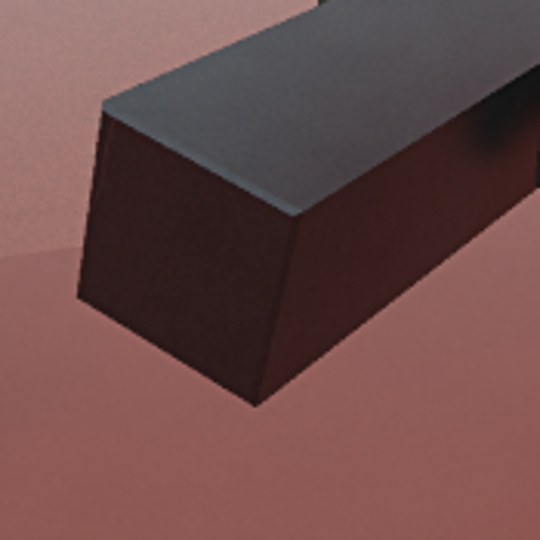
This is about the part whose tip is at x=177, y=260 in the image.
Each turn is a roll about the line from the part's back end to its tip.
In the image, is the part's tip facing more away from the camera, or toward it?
toward

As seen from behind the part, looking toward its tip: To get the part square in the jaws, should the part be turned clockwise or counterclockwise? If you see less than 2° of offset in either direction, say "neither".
clockwise
